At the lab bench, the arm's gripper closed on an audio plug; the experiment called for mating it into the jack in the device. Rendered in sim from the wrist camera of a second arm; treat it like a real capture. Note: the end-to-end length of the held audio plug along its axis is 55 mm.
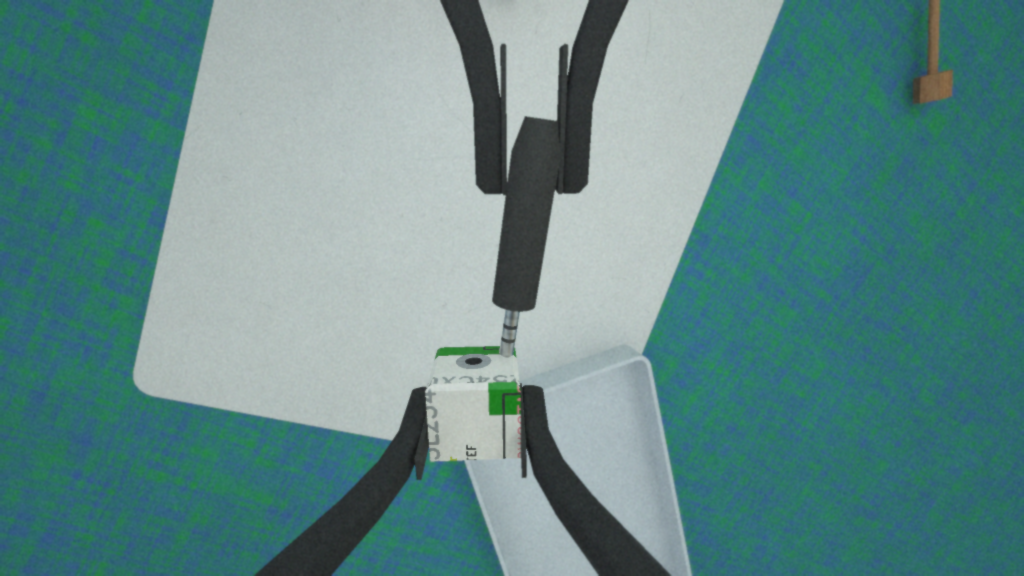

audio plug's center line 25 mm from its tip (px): (520, 257)
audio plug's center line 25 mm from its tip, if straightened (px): (504, 254)
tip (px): (506, 355)
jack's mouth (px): (473, 361)
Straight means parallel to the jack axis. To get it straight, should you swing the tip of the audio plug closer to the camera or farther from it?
closer
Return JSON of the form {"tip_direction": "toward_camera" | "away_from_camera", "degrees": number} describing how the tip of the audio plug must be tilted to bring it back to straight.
{"tip_direction": "toward_camera", "degrees": 5}
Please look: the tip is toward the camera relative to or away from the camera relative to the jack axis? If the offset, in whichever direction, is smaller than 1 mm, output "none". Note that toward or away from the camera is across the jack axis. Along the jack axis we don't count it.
none
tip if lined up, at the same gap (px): (473, 356)
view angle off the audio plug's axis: 61°
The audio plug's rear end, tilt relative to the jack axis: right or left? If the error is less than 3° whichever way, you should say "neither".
right
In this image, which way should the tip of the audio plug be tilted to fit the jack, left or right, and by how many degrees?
Right, 8 degrees
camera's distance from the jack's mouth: 11.3 cm
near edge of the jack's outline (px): (473, 365)
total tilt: 9°
